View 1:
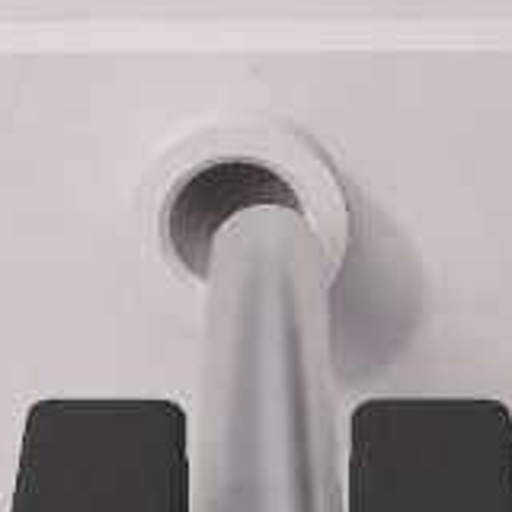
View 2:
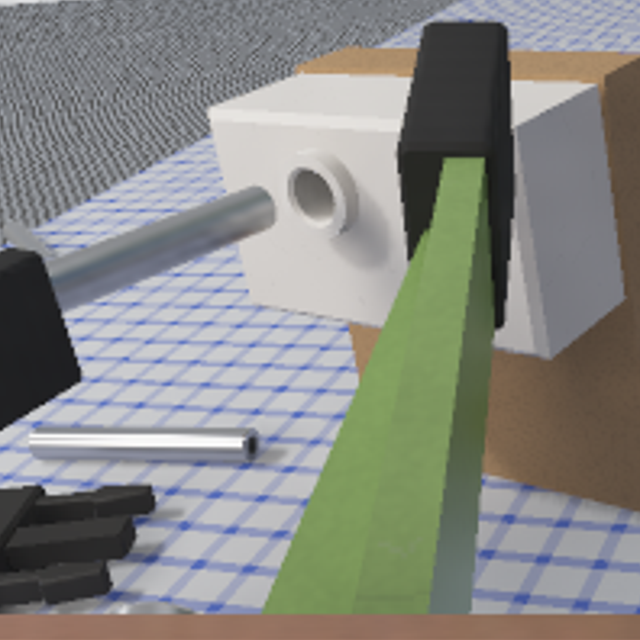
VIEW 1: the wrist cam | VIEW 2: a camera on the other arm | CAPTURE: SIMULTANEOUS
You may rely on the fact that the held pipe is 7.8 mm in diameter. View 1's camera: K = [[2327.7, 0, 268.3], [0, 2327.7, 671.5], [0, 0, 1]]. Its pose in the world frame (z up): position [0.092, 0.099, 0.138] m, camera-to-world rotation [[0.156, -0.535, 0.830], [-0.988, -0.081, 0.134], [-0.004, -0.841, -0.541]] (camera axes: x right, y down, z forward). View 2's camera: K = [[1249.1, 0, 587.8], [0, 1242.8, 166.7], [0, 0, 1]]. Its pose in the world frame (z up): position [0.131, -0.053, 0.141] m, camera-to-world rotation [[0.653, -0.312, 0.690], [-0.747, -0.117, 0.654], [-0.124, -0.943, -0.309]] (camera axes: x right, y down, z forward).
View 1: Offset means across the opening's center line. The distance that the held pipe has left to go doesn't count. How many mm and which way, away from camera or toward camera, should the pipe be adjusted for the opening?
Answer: 3 mm away from the camera.
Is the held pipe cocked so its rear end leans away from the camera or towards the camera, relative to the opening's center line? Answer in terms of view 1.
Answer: towards
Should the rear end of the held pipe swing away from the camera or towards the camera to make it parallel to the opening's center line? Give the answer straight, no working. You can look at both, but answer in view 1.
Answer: away
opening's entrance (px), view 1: (237, 231)
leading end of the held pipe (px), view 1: (266, 261)
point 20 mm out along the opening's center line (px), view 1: (234, 348)
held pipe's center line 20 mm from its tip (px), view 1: (267, 372)
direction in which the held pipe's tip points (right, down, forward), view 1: [0.00, -0.48, 0.87]
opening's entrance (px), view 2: (311, 197)
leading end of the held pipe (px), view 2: (259, 207)
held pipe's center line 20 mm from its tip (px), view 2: (162, 245)
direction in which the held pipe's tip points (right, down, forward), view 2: [0.53, -0.26, 0.80]
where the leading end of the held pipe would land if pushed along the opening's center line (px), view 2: (316, 180)
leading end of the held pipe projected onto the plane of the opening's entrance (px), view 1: (266, 187)
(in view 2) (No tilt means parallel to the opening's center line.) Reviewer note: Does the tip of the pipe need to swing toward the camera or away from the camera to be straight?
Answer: The tip needs to swing 2° toward the camera.
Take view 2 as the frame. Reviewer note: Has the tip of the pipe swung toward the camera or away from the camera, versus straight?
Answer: The tip has swung 2° away from the camera.
